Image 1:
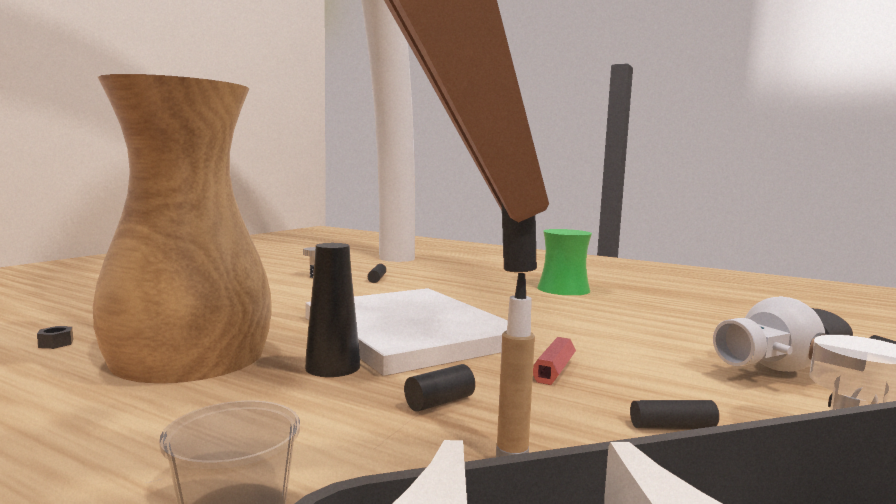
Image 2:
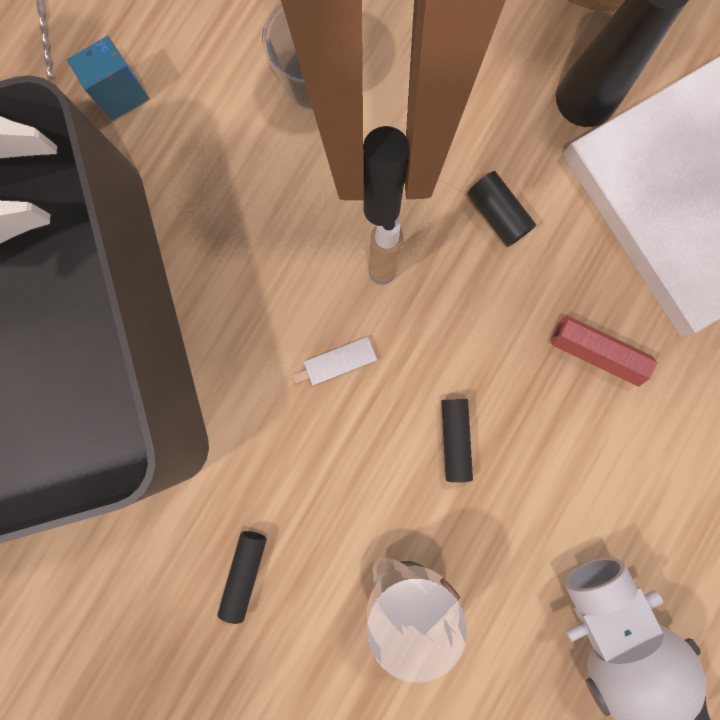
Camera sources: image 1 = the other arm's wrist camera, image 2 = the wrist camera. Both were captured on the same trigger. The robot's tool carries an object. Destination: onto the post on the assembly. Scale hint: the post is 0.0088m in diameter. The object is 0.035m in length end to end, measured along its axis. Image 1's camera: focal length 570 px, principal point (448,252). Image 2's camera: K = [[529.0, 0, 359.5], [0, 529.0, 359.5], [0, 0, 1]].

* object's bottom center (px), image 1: (520,269)
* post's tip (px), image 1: (521,273)
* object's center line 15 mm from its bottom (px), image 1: (519,227)
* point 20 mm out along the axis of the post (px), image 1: (524,218)
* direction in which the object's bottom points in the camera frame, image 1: [0.05, 0.98, 0.17]
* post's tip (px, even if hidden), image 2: (390,215)
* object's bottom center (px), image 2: (381,209)
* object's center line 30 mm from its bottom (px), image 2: (385,158)
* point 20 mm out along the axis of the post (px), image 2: (393,190)
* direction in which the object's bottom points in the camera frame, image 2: [0.01, 0.16, 0.99]
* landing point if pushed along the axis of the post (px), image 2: (381,211)
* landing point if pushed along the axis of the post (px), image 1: (519,275)
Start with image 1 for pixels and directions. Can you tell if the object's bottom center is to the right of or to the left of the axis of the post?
left
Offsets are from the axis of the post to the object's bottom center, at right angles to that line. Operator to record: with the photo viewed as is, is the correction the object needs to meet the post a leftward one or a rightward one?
Rightward
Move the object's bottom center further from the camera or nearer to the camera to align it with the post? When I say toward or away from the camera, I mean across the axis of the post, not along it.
further
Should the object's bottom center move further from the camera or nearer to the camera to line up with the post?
further
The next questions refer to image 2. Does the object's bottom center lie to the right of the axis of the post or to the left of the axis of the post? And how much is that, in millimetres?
left, 2.8 mm
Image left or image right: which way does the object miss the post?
Image left
